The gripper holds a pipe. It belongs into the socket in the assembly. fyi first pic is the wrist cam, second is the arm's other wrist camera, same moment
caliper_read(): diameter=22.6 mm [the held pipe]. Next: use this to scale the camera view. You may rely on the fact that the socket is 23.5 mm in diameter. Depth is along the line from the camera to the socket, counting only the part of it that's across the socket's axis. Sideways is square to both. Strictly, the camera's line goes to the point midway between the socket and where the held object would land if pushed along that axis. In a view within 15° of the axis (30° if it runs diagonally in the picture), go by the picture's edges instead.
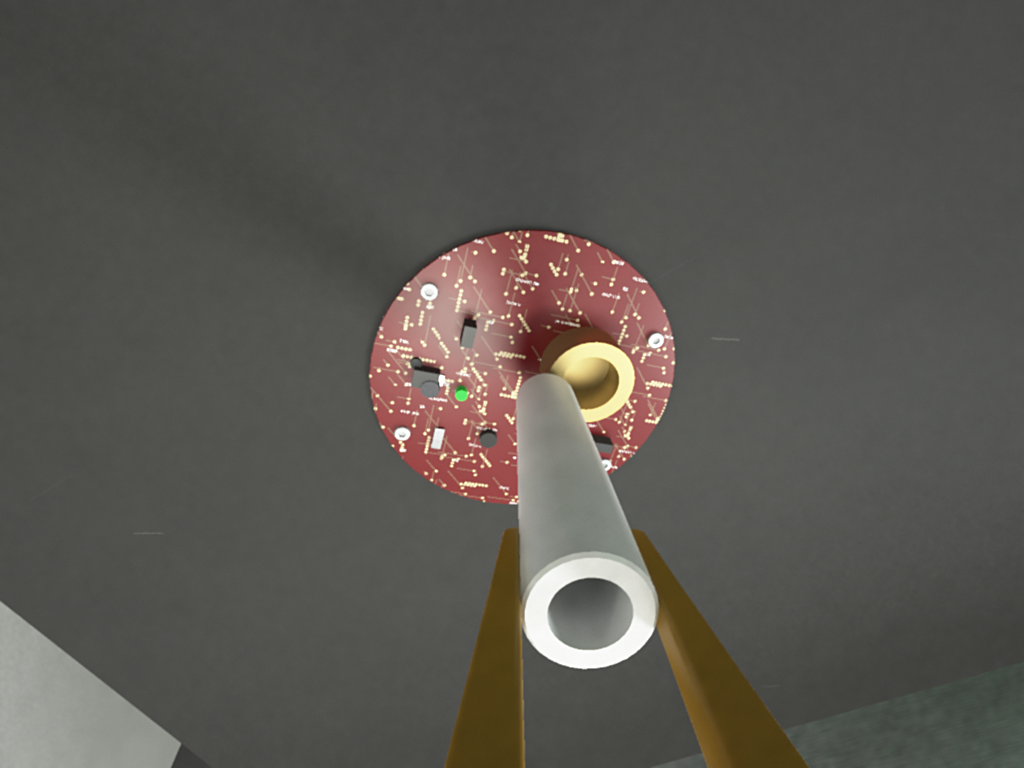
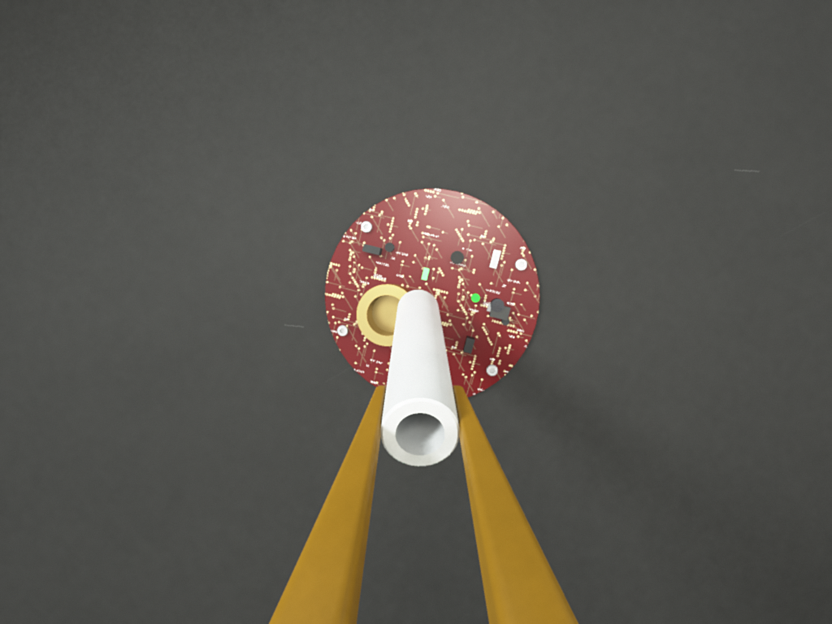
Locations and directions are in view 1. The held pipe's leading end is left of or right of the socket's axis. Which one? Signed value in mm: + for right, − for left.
-18.6
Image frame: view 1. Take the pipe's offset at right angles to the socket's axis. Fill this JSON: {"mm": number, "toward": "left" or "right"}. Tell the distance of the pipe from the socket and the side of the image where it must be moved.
{"mm": 18.6, "toward": "right"}
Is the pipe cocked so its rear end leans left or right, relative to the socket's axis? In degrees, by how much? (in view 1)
0 deg
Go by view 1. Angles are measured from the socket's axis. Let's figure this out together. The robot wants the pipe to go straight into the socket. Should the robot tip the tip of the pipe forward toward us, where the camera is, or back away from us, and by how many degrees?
Forward toward us, 14 degrees.
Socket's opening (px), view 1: [590, 384]
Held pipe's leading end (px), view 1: [545, 402]
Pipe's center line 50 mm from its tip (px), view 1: [556, 453]
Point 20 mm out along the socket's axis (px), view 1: [603, 410]
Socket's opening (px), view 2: [386, 315]
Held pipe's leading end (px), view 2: [418, 309]
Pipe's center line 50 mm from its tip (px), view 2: [418, 344]
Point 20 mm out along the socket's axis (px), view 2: [380, 319]
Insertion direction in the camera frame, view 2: [0.10, -0.09, 0.99]
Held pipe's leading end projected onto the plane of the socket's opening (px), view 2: [419, 308]
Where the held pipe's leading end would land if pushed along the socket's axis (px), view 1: [543, 394]
